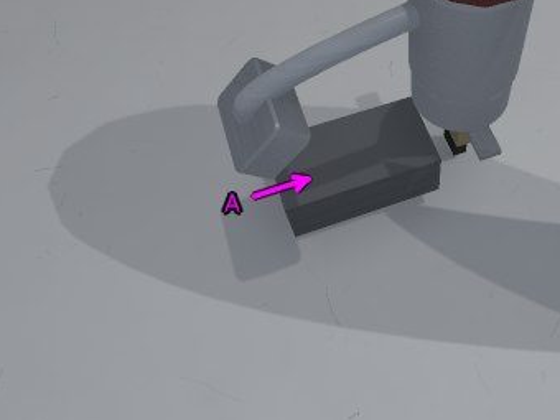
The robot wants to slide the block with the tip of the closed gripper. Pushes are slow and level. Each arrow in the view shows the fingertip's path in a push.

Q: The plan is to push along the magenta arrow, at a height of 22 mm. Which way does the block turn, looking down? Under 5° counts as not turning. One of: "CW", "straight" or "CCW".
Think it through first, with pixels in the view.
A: The push goes from (254, 196) to (307, 179).
In the view, it goes mostly right.
The center of mass is at (354, 165).
The push's line passes through the center of mass.
Pushing right, through the center of mass, slides it with almost no turn.
Answer: straight
